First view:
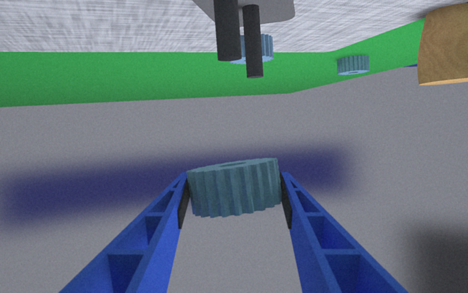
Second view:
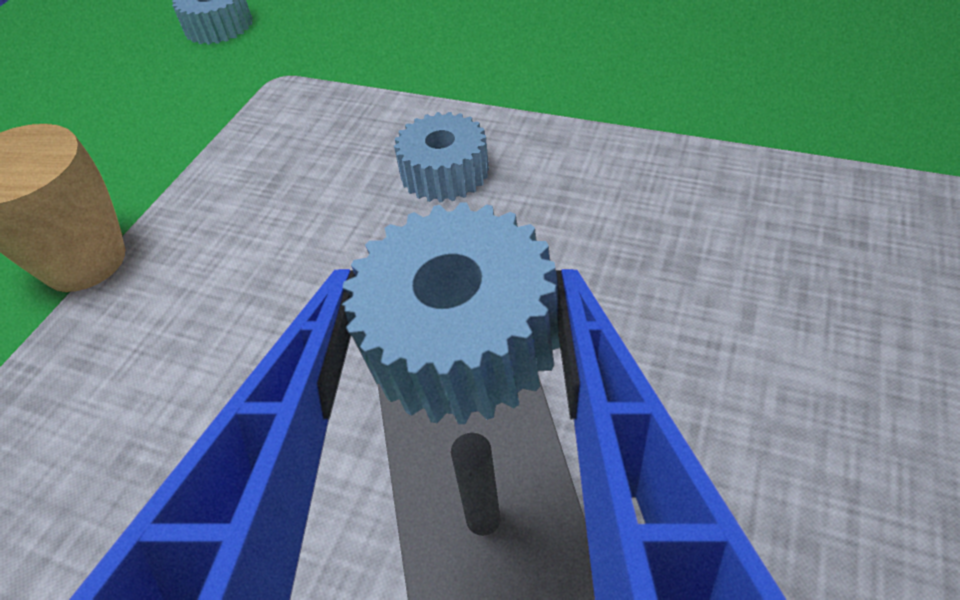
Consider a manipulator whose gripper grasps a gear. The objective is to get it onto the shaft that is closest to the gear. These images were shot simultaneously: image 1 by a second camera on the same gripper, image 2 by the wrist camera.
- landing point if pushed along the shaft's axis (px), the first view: [224, 60]
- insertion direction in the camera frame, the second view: [0.07, 0.64, 0.77]
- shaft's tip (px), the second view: [471, 450]
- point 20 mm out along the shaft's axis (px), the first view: [233, 104]
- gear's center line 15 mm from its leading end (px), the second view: [450, 293]
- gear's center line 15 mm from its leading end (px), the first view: [236, 197]
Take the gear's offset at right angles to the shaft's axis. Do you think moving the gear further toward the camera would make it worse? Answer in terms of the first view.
No
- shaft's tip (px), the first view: [229, 59]
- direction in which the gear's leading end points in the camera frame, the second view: [0.14, 0.60, 0.79]
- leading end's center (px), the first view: [231, 164]
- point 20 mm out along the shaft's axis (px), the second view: [463, 410]
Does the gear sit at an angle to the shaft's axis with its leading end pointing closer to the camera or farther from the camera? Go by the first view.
farther
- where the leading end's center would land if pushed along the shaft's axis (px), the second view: [480, 444]
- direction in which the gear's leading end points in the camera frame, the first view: [-0.14, -0.99, -0.02]
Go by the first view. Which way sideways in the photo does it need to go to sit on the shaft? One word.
right
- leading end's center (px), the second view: [463, 336]
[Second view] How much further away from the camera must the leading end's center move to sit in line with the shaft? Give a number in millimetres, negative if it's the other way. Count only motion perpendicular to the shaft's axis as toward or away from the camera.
-1.4
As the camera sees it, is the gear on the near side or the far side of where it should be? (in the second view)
the far side
